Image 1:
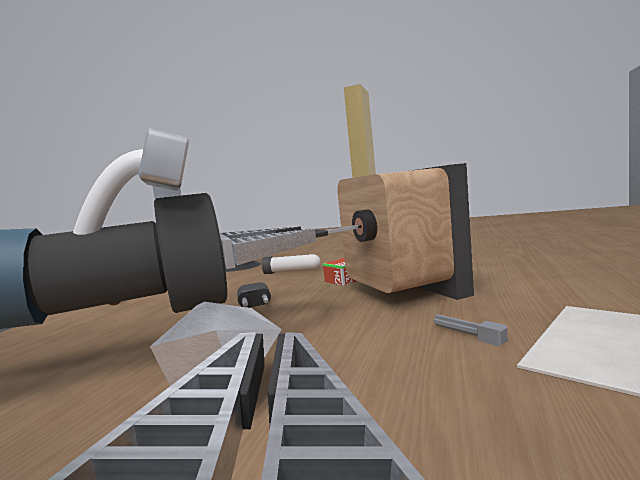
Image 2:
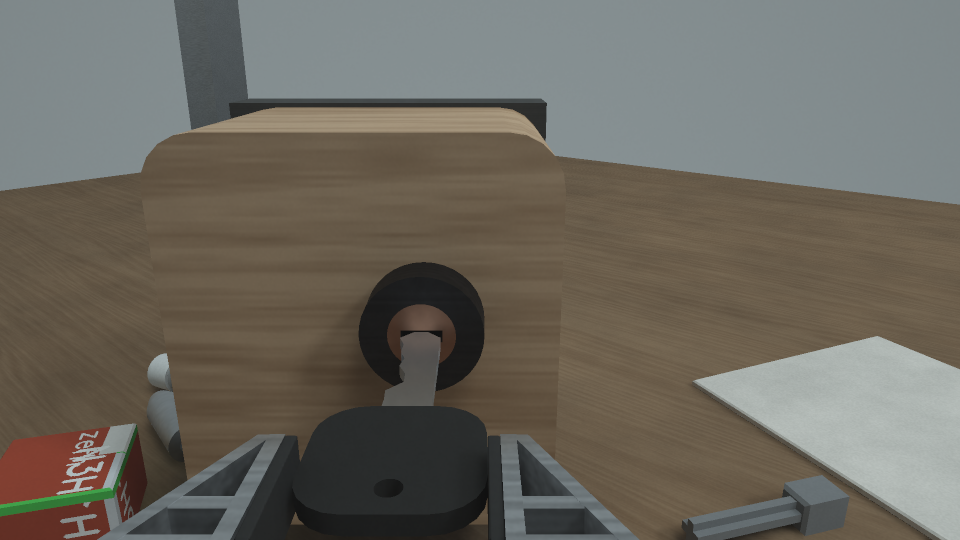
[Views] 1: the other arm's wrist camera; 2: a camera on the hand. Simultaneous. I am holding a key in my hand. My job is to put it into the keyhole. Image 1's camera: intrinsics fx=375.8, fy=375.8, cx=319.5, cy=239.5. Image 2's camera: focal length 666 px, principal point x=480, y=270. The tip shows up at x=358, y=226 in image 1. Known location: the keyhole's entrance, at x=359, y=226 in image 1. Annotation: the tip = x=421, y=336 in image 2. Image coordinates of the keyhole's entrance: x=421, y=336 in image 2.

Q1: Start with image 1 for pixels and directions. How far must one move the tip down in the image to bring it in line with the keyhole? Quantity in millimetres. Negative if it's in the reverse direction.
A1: 0
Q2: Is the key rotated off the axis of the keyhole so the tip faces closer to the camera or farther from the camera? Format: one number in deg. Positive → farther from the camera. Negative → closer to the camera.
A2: 0
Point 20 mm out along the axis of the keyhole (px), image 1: x=337, y=229
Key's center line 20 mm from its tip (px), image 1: x=337, y=230
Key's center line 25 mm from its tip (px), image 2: x=409, y=397
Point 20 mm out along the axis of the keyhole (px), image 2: x=412, y=382
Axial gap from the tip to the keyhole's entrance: 0 mm
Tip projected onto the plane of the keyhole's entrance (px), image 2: x=421, y=336
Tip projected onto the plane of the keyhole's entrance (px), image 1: x=359, y=226
